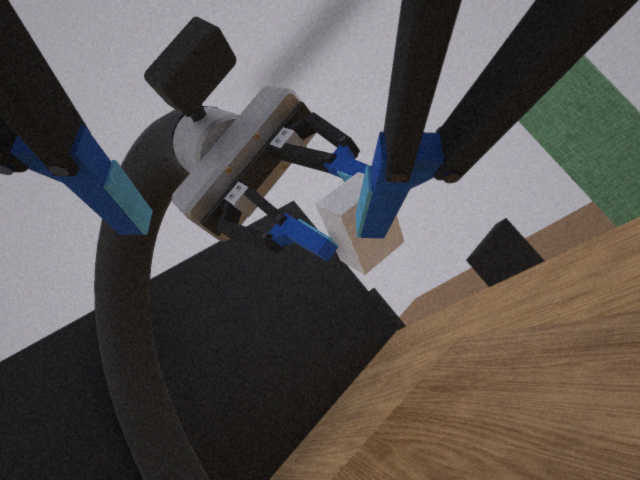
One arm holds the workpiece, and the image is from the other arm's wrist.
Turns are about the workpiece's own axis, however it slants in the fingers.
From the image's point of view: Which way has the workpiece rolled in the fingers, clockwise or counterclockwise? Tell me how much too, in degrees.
clockwise, 18°
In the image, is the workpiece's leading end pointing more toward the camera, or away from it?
toward
